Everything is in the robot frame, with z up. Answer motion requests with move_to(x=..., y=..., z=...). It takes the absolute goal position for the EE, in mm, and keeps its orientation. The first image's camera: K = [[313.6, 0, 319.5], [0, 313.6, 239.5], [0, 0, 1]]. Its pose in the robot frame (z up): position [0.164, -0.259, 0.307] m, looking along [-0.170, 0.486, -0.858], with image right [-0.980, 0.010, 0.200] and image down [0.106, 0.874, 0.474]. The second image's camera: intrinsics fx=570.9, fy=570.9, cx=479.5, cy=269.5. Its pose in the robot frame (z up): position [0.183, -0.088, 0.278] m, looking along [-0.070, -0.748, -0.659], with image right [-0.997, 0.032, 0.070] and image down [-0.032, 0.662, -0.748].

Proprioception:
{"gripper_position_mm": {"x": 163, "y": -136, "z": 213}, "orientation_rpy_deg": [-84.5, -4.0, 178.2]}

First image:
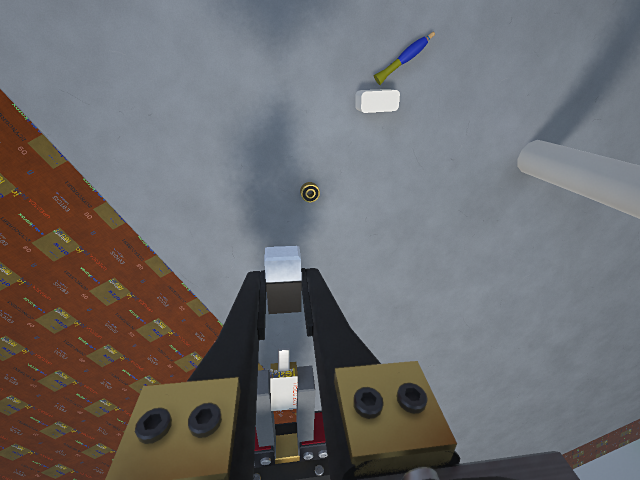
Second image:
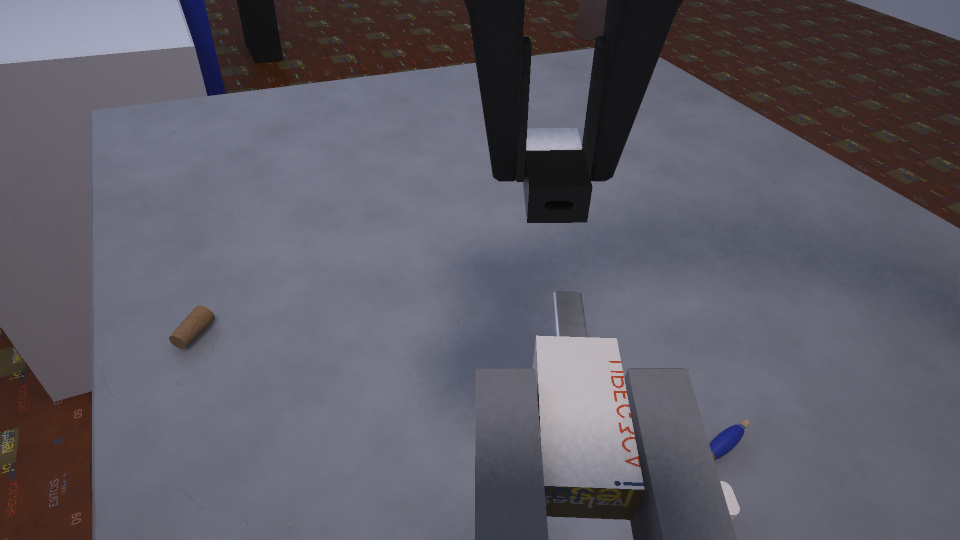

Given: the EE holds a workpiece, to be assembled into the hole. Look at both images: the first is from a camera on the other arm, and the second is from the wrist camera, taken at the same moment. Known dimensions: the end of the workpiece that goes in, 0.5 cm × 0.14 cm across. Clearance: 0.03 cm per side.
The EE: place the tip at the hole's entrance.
move_to(x=161, y=-160, z=214)
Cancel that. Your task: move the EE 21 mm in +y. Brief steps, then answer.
Now at {"x": 163, "y": -136, "z": 213}
Move by {"x": 0, "y": 21, "z": 0}
x: 163 + 0 = 163
y: -136 + 21 = -115
z: 213 + 0 = 213
=> move_to(x=163, y=-115, z=213)
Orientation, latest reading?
[-84.5, -4.0, 178.2]
